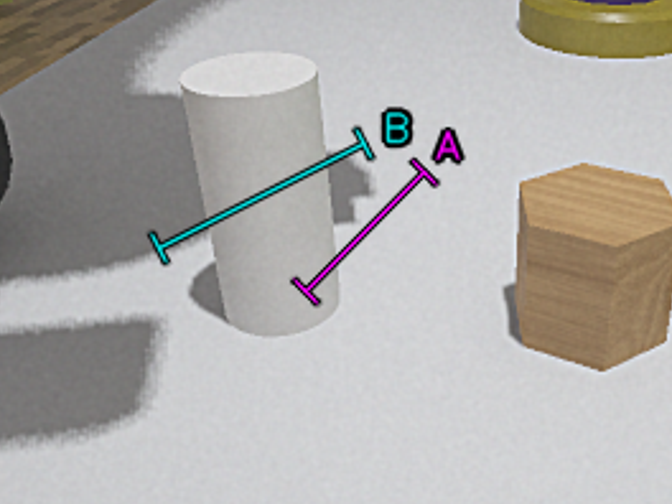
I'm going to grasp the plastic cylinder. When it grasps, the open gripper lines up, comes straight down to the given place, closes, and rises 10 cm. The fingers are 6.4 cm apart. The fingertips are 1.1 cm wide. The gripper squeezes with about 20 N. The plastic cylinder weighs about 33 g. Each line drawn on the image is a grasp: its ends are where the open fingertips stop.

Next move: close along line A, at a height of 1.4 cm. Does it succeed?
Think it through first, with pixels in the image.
Open fingertips: [305, 291] and [424, 172]
Way in: clear.
The fingers overlap it by 4.5 cm from their tips.
They only catch its edge, so the first finger pushes it aside.
Answer: No
